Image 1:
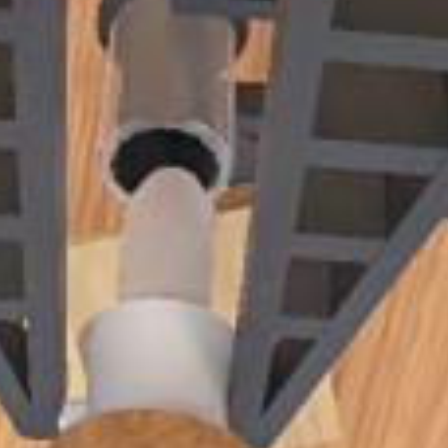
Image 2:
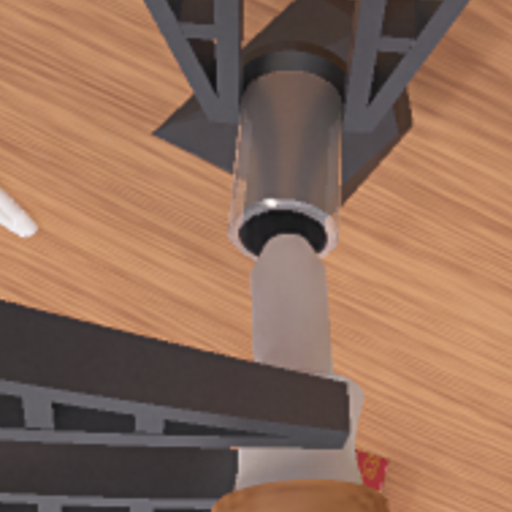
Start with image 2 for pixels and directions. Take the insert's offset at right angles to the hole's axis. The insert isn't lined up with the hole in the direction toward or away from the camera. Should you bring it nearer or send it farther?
Farther
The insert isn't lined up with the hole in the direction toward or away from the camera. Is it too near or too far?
Too near
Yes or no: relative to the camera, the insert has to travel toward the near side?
No
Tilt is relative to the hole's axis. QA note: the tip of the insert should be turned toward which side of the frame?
Right
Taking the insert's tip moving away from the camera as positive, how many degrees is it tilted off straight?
-2°
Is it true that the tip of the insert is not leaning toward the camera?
No
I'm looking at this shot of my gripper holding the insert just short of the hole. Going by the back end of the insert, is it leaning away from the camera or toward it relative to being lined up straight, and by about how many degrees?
Away from the camera, 2°
